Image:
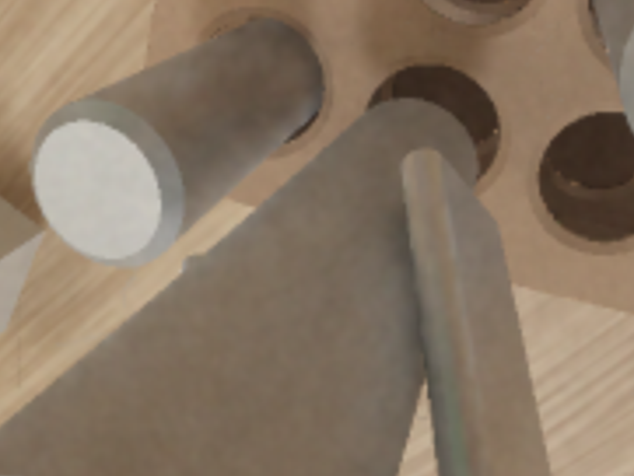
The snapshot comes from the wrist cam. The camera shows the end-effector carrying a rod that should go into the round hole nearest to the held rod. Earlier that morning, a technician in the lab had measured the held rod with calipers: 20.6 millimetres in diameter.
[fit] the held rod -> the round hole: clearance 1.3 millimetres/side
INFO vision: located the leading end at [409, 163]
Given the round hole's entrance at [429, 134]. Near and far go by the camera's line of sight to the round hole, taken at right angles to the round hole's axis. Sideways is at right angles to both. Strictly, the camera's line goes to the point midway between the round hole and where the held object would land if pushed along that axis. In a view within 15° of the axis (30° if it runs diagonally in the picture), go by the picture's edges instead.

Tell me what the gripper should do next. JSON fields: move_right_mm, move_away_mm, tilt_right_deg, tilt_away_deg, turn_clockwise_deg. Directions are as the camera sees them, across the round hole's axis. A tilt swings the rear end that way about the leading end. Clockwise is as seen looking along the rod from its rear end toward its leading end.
{"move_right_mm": 0.6, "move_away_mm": -0.9, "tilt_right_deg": 1, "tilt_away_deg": 6, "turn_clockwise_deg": 0}
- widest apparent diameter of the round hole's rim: 140 px
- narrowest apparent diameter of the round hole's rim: 132 px
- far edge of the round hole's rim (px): [399, 191]
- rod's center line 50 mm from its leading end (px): [337, 281]
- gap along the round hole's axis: 14 mm
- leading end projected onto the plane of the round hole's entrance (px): [424, 137]
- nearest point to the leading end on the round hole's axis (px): [415, 160]
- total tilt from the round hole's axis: 6°
